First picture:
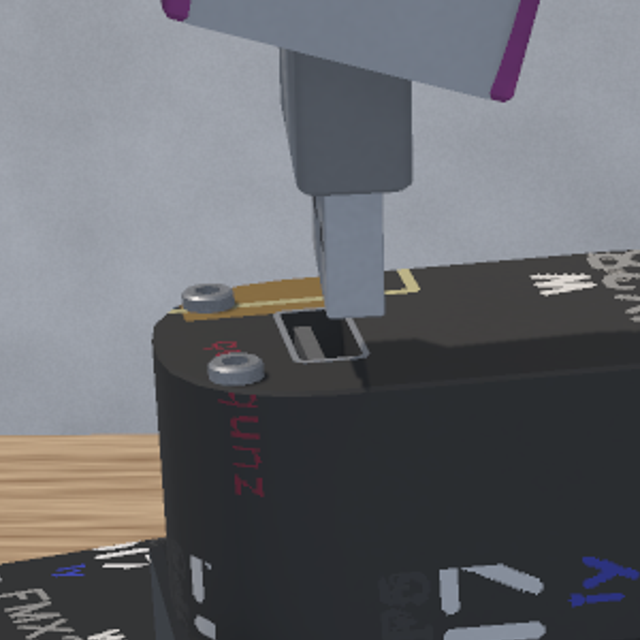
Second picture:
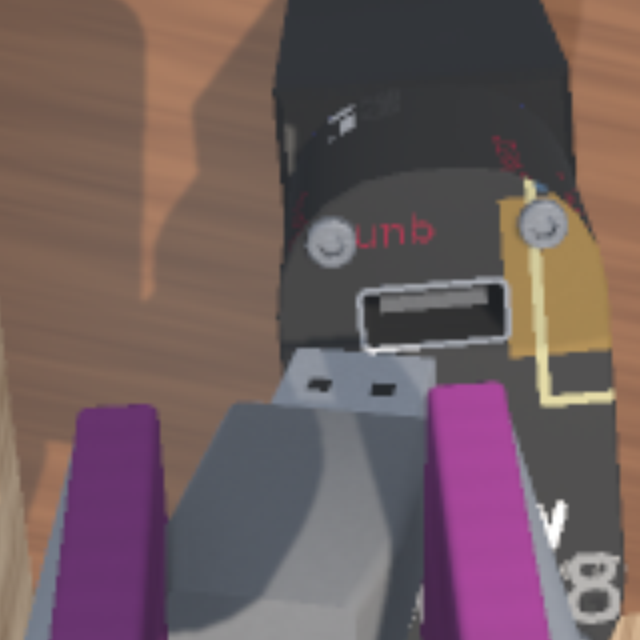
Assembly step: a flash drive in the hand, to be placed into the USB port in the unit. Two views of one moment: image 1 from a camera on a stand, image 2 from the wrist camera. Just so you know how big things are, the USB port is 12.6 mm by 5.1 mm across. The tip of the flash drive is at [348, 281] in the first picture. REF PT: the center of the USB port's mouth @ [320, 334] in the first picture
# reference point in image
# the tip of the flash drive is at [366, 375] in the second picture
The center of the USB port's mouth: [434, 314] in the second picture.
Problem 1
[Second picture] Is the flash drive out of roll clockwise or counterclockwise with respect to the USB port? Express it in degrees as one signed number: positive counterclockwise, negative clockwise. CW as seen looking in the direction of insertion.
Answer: -3
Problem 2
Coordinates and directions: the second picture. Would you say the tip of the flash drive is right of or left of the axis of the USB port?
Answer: left
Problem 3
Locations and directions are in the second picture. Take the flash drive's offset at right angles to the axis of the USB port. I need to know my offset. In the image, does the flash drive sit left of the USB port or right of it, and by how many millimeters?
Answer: Left of it, 6.2 mm
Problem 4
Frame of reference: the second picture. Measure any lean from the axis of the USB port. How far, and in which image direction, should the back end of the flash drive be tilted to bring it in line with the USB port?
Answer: 12° to the right
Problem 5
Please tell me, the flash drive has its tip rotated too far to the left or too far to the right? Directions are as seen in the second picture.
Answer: Too far to the right.
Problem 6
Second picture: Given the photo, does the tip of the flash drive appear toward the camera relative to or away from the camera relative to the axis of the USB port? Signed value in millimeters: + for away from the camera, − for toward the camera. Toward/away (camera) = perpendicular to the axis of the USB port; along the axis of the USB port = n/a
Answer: 1.8
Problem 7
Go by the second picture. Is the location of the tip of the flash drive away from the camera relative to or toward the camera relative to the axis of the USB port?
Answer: away
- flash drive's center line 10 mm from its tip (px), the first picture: [345, 169]
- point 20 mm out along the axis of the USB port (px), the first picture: [304, 95]
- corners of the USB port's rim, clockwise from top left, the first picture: [278, 313], [340, 308], [364, 356], [300, 361]
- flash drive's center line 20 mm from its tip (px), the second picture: [308, 522]
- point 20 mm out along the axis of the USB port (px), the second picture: [447, 441]
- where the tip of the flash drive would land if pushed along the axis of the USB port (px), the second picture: [365, 338]
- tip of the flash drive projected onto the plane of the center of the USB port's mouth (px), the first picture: [353, 357]
